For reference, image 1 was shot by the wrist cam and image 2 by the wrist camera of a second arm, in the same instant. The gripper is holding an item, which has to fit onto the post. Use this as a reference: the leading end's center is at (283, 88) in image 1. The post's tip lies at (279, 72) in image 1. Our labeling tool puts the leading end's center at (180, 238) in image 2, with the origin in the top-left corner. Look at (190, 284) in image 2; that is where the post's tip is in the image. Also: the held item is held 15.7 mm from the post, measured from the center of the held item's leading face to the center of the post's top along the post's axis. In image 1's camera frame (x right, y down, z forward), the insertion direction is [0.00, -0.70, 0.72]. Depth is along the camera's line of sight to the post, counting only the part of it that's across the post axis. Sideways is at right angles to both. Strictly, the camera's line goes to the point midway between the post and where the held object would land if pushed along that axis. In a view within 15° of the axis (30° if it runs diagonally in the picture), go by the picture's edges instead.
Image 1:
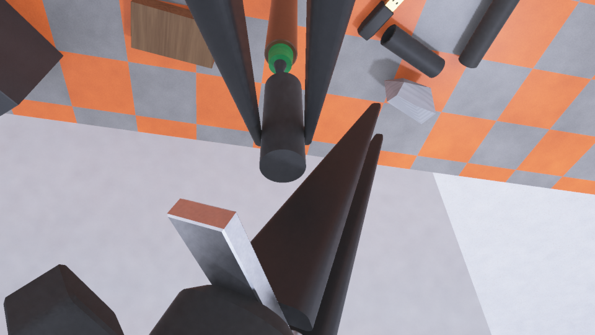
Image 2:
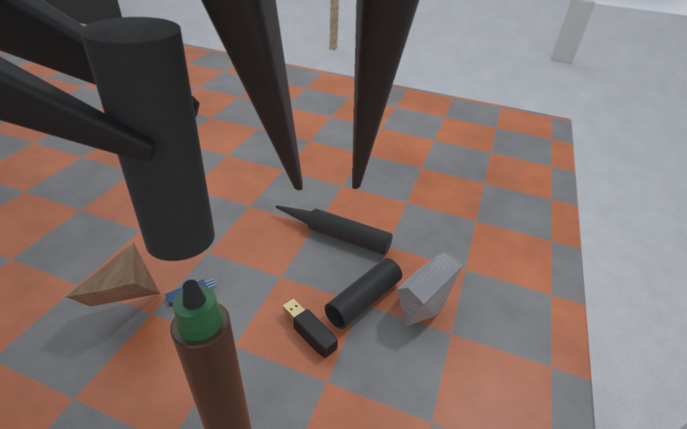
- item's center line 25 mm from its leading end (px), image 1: (282, 120)
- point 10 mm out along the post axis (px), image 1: (279, 82)
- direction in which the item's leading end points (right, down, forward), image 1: [-0.02, -0.70, 0.71]
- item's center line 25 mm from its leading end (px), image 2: (161, 156)
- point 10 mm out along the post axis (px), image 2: (183, 260)
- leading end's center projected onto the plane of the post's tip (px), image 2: (191, 278)
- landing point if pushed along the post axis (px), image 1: (284, 70)

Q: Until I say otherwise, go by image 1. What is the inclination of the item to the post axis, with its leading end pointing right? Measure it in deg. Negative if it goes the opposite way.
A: -1

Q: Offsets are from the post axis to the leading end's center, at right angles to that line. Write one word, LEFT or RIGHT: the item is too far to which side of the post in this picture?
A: RIGHT

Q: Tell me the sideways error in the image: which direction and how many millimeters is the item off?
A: Right, 2.1 mm

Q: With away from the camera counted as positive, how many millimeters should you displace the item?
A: 0.8 mm

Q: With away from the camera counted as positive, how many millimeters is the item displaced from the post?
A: -0.8 mm
